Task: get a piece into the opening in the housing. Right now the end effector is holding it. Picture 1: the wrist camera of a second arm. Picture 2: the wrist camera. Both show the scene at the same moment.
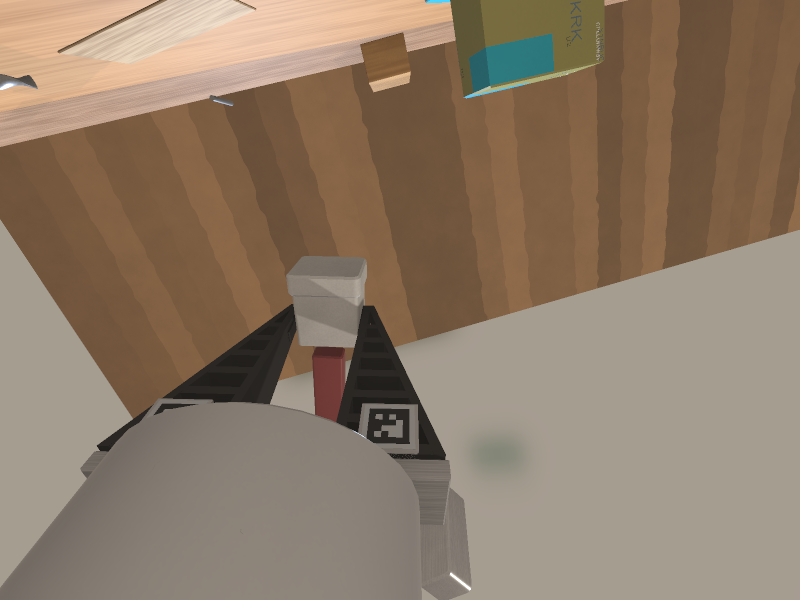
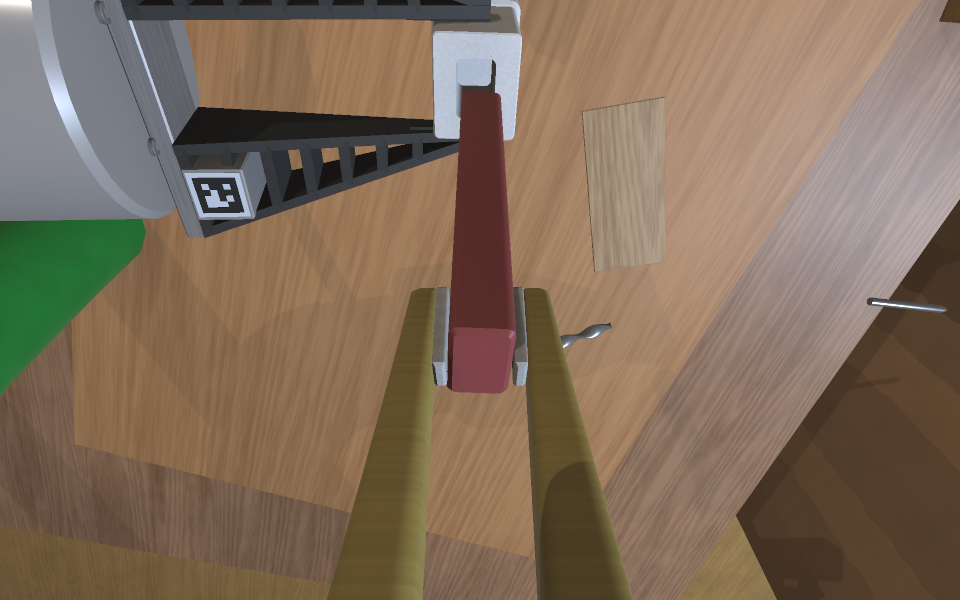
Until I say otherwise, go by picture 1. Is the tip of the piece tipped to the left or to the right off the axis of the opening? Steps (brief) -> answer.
Tip at (328, 351)
30 mm back along its center line: (330, 396)
If it were straight, that would be at (332, 395)
The difference has a component of 2.6 px to the left
At about 1.83 px/mm, that's 2.6 / 1.83 = 1.4 mm
Its rear end leans asin(1.4 / 30) = 3° that way, so its tip points to the right
So: Right
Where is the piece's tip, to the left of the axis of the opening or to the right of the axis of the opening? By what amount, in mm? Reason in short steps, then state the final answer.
Tip at (328, 351), opening at (333, 333)
Gap along the axis ≈ 11.5 mm
Pushed straight in, it lands at (327, 332)
Its miss has a component of 6.4 px to the left
Scale that way ≈ 2.01 px/mm
Offset = 6.4 / 2.01 = 3.2 mm
So: Left, 3.2 mm
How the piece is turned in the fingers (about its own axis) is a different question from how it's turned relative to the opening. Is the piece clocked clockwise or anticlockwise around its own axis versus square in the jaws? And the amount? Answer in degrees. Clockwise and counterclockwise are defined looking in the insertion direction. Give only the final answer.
Clockwise, 3 deg
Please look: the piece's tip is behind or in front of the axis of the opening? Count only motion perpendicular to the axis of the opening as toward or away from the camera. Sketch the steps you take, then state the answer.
Picture 1: tip at (328, 351), opening at (333, 333)
Picture 2: tip at (479, 120), opening at (475, 89)
Let g be the gap along the axis, d the offset away from picture 1's camera, and s the offset to the right in picture 1
s ≈ -3.2 mm
In picture 1 it looks 8.8 mm out along the axis: 0.85 g - 0.52 d - 0.01 s = 8.8
In picture 2 it looks 1.0 mm across the axis (right is positive): 0.95 d + 0.3 s = 1.0
Solving: g = 11.6 mm, d = 2.1 mm
So: Behind
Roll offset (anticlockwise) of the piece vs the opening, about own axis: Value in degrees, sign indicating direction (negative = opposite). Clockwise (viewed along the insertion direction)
-1
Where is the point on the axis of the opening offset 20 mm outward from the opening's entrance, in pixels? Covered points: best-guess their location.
(336, 366)
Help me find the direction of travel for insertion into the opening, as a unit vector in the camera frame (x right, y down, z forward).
[0.01, -0.90, -0.44]
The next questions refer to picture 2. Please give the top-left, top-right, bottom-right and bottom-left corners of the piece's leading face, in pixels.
(465, 92), (497, 94), (493, 145), (462, 143)
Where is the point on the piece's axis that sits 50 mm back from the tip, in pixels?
(479, 236)
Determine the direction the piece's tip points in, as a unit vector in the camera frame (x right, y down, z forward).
[0.00, -0.71, 0.71]
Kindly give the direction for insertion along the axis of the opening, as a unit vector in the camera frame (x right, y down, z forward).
[-0.02, -0.67, 0.74]
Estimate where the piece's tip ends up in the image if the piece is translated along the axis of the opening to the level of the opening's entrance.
(479, 102)
